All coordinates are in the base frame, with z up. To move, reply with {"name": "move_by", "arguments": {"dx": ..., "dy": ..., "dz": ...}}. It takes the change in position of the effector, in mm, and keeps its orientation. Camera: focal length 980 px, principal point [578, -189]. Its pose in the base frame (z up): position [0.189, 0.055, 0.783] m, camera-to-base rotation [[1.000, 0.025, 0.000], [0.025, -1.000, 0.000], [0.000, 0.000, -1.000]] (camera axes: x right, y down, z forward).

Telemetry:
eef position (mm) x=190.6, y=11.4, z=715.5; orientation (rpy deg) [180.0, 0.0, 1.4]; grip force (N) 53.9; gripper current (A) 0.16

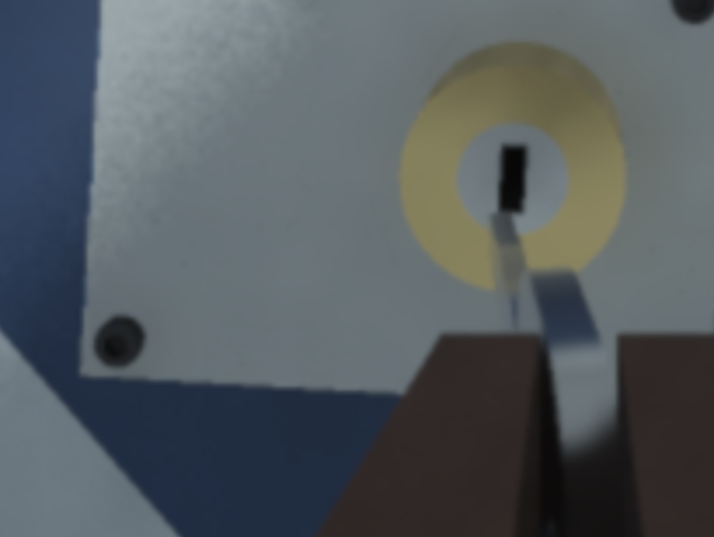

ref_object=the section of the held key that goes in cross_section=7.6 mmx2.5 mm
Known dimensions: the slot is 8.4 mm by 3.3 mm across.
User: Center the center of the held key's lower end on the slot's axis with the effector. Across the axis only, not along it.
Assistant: {"name": "move_by", "arguments": {"dx": 1.0, "dy": 2.6, "dz": 0.0}}
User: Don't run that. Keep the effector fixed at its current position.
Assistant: {"name": "move_by", "arguments": {"dx": 0.0, "dy": 0.0, "dz": 0.0}}
